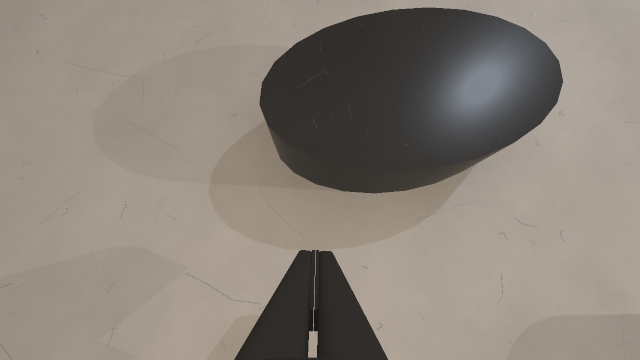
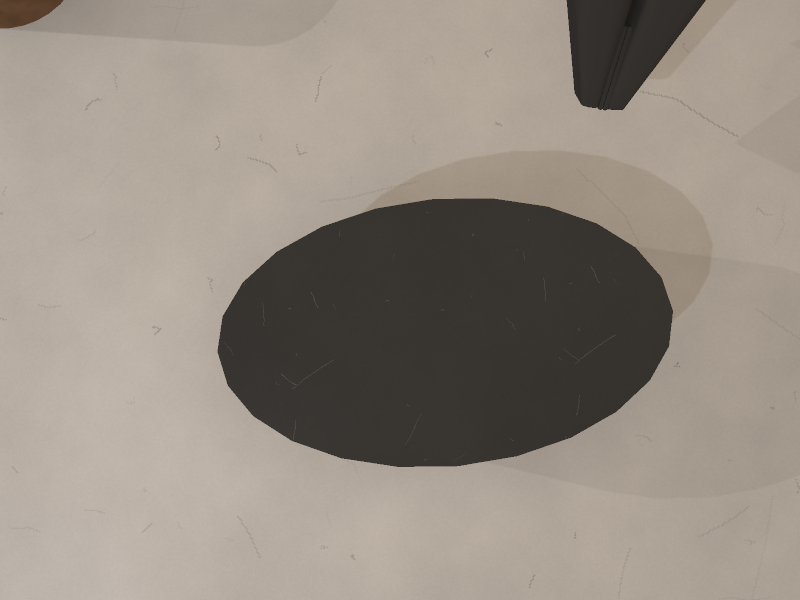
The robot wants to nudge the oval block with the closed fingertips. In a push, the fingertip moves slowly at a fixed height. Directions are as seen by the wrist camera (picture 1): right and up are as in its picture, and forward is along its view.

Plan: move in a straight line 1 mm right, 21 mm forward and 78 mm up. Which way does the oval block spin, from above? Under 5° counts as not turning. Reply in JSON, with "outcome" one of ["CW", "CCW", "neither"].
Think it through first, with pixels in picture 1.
The push goes from [315, 261] to [318, 79].
In picture 1, it goes mostly up.
The center of mass is at [399, 106]. Projected to the push's height, it's at [408, 91].
The push's line passes left of the center of mass.
Pushing up, left of the center of mass, turns it clockwise.
Answer: {"outcome": "CW"}

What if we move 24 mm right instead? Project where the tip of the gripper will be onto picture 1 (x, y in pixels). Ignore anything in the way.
[376, 261]

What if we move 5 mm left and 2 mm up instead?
[303, 255]

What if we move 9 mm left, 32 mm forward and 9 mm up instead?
[298, 224]

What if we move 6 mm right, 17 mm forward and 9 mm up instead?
[329, 229]
